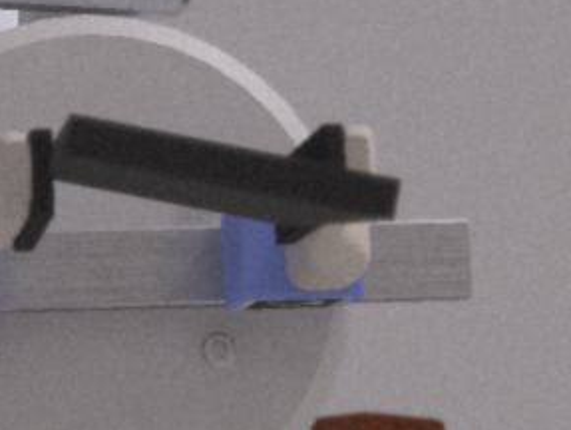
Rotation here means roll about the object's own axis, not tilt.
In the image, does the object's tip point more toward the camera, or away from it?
Toward
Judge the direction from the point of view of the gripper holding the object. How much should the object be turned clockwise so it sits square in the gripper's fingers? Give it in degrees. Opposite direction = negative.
+12
